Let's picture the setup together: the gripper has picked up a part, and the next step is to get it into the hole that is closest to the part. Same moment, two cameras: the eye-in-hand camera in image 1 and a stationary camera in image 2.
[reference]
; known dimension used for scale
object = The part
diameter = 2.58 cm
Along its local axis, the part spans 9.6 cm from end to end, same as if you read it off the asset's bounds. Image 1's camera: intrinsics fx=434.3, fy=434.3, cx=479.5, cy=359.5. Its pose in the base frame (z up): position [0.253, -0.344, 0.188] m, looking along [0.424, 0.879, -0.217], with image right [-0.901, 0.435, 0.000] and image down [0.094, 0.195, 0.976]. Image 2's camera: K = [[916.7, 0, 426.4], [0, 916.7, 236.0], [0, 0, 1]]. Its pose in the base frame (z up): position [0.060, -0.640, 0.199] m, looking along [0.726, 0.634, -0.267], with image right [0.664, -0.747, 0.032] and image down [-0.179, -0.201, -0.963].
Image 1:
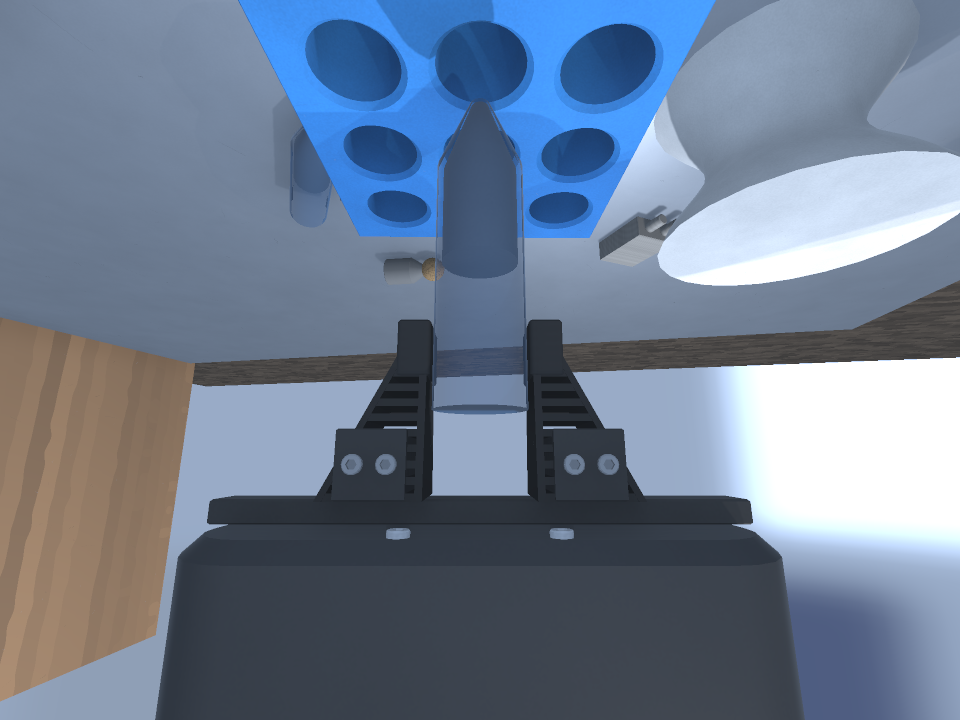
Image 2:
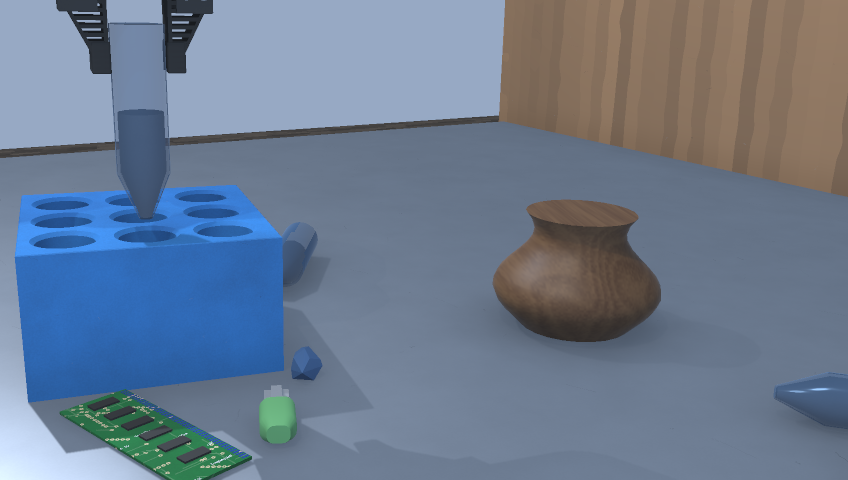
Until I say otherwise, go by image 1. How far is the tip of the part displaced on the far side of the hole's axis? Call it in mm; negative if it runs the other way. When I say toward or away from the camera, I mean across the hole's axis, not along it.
6.1
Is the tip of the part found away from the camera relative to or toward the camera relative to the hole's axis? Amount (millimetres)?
Away, 6.1 mm
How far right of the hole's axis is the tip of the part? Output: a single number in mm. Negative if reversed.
-0.4
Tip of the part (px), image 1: (480,106)
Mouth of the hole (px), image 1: (481,71)
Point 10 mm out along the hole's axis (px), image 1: (481,99)
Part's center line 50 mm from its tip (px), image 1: (480,252)
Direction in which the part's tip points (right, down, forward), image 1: [0.00, -0.98, 0.22]
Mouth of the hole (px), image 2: (147,233)
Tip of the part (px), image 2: (146,218)
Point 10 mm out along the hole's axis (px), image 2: (146,214)
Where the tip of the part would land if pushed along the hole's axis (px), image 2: (146,230)
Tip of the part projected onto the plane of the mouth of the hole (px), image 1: (480,88)
